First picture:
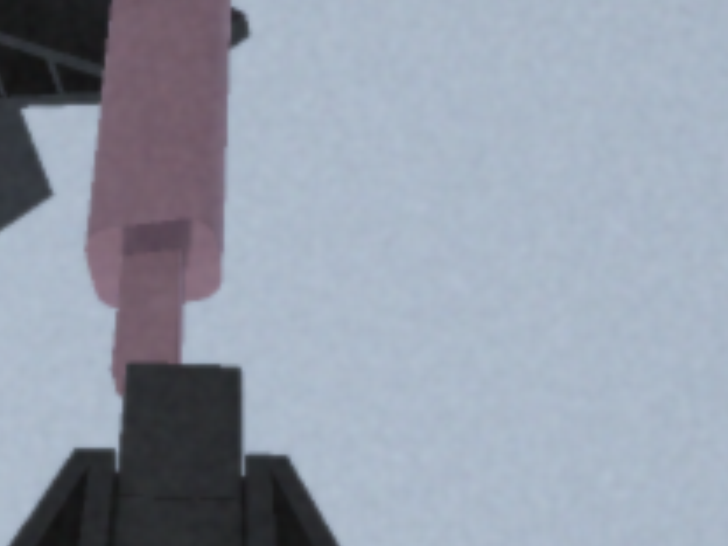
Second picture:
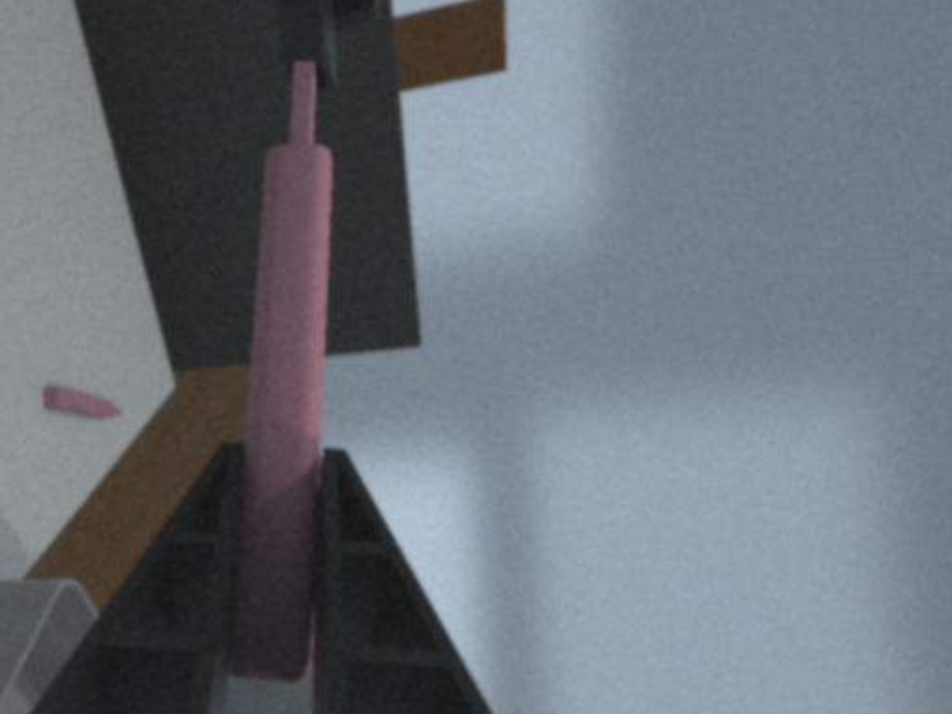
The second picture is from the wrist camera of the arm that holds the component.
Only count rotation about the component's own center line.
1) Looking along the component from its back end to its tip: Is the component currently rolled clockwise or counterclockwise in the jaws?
Counterclockwise
